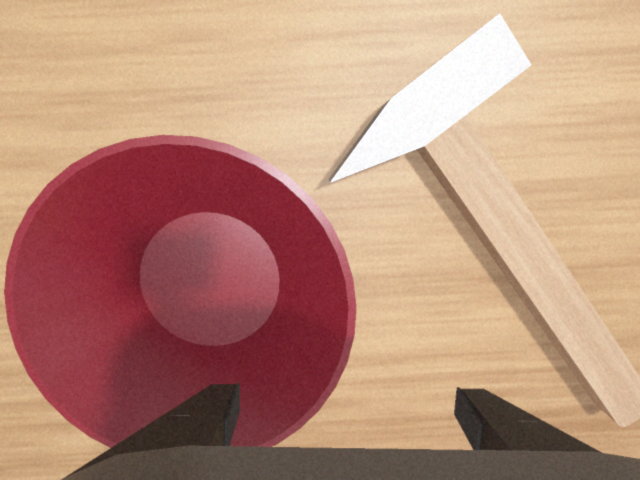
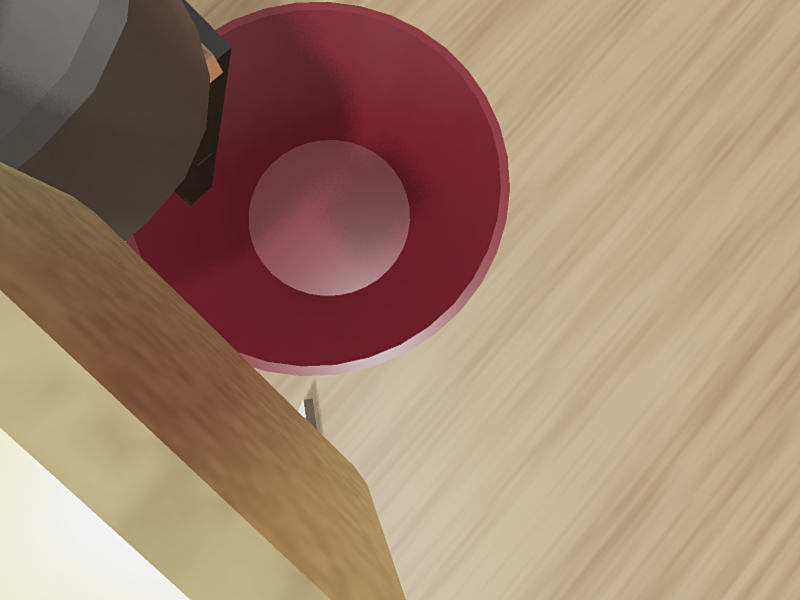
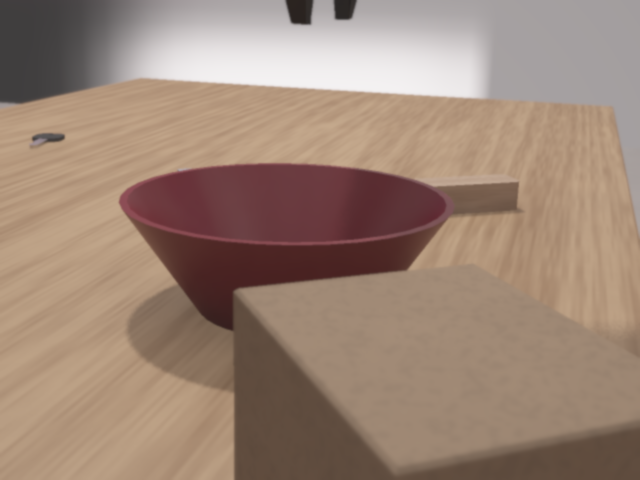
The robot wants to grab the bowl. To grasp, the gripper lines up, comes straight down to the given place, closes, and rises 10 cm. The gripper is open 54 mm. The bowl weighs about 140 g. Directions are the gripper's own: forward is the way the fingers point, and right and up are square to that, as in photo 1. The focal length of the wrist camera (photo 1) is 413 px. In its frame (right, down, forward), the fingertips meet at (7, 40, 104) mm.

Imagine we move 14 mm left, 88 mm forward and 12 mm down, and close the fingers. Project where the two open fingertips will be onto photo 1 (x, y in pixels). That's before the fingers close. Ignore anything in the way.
(243, 310) and (360, 313)

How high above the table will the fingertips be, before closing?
38 mm

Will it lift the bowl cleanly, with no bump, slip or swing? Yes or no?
No

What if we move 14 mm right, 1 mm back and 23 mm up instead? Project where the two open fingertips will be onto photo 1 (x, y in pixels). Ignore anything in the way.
(297, 310) and (522, 315)

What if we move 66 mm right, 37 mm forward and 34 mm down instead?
(446, 427) and (595, 430)
